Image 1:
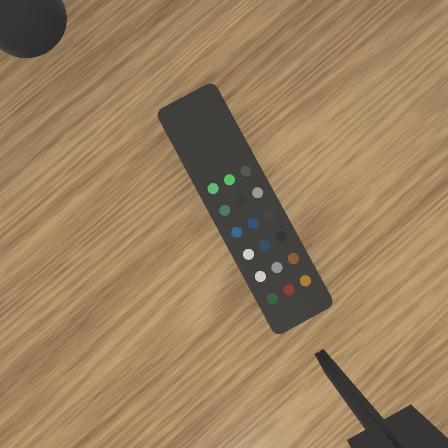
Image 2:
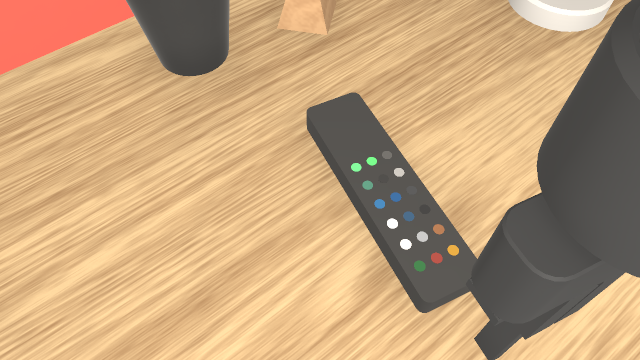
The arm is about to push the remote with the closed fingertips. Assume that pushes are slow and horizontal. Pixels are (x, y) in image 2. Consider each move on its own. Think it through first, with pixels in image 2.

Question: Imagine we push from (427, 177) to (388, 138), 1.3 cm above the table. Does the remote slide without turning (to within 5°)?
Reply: Center of mass: (385, 190)
Looking along the push, its line passes 2.8 cm right of the center of mass.
The fingertip meets that side 81° from head-on, so it slides along it, and the force ends up near the center of mass.
Answer: Yes

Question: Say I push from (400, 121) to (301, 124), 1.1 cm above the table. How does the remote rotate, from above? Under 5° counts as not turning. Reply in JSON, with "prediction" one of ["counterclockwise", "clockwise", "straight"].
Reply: Center of mass: (385, 190)
Looking along the push, its line passes 5.8 cm right of the center of mass.
Pushing on the right turns it counterclockwise.
Answer: {"prediction": "counterclockwise"}

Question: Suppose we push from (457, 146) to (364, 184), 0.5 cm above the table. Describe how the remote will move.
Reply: Center of mass: (385, 190)
Looking along the push, its line passes 1.2 cm right of the center of mass.
Pushing on the right turns it counterclockwise.
Answer: It slides, and turns counterclockwise by about 20° (seen from above).

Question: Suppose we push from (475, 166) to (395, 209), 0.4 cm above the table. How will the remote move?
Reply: Center of mass: (385, 190)
Looking along the push, its line passes 1.4 cm left of the center of mass.
Pushing on the left turns it clockwise.
Answer: It slides, and turns clockwise by about 15° (seen from above).

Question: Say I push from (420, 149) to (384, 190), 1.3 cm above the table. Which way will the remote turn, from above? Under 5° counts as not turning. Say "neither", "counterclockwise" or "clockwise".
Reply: Center of mass: (385, 190)
Looking along the push, its line passes 0.1 cm left of the center of mass.
That leaves almost no lever to turn it.
Answer: neither
